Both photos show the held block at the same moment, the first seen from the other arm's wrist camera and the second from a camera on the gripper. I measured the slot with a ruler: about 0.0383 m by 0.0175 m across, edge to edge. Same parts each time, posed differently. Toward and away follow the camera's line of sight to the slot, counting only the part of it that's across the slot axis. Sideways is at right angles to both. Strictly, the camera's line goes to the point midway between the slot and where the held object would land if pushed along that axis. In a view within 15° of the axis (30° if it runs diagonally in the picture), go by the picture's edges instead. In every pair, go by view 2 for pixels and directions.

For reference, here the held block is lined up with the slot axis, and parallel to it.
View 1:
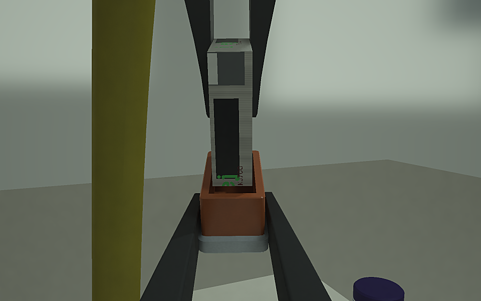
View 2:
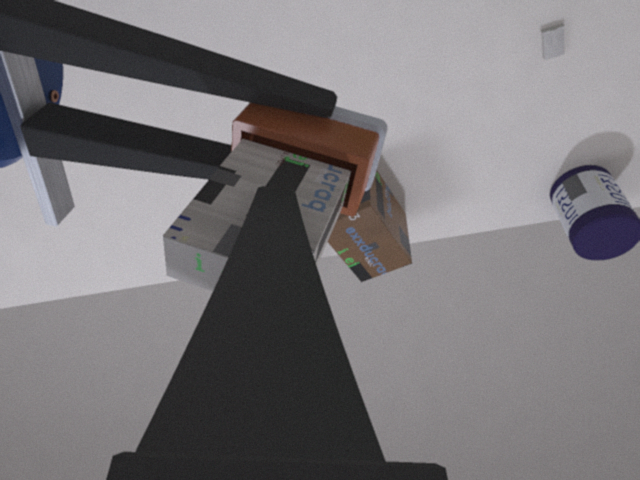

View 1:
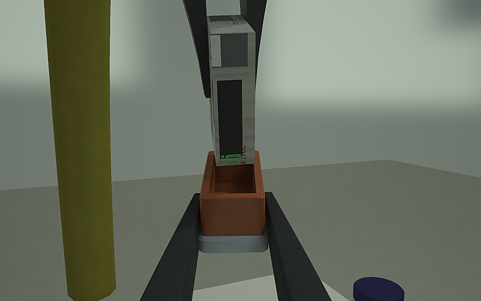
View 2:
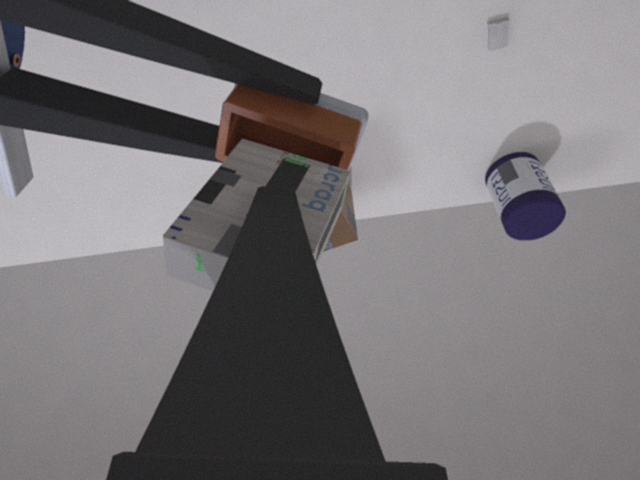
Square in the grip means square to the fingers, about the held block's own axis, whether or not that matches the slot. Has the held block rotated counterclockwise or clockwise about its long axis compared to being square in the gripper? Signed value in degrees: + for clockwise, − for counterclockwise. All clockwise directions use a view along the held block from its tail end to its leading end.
0.0
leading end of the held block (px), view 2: (293, 173)
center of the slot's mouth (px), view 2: (282, 153)
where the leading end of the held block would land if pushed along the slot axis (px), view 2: (300, 157)
